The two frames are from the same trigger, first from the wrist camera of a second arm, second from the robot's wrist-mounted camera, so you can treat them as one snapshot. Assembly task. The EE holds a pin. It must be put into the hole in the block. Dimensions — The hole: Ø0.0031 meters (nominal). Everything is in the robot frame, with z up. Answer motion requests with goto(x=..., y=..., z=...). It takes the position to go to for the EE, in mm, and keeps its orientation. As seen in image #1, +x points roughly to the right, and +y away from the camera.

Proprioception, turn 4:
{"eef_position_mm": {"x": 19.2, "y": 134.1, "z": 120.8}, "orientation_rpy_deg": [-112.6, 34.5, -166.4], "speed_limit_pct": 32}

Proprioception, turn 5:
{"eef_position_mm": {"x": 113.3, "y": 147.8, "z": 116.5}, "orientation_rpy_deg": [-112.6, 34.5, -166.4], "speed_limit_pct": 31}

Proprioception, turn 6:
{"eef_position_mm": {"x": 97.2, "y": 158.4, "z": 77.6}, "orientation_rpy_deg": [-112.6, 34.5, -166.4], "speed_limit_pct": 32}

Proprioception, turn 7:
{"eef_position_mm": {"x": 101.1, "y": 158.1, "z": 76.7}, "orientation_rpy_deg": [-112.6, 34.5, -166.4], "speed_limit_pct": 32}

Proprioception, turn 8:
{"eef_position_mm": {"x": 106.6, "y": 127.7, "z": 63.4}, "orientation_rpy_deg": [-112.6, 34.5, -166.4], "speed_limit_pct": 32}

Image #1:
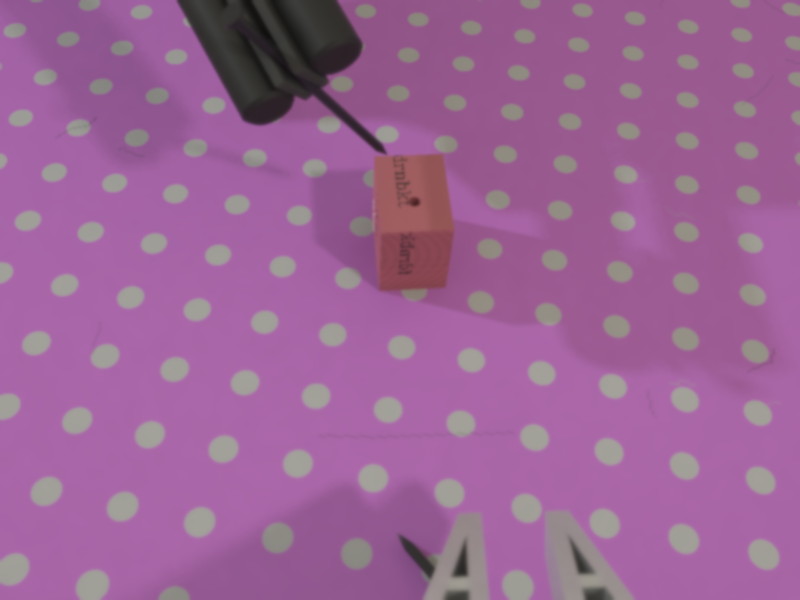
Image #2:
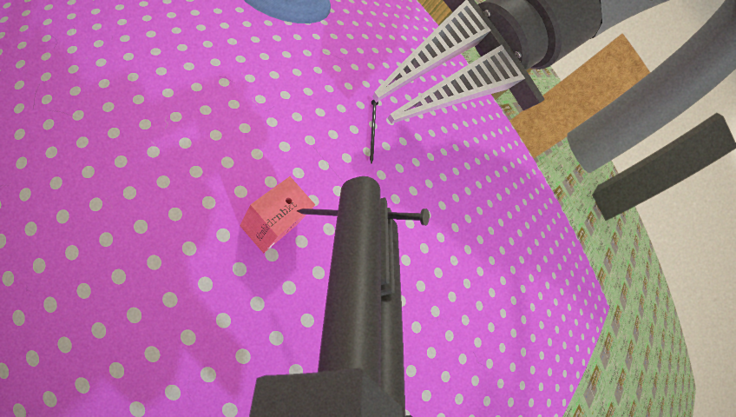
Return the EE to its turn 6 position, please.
goto(x=97.2, y=158.4, z=77.6)
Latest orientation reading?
[-112.6, 34.5, -166.4]
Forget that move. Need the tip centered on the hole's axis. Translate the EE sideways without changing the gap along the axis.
goto(x=113.2, y=121.2, z=63.4)
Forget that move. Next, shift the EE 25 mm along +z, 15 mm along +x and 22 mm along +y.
goto(x=121.6, y=149.7, z=88.4)
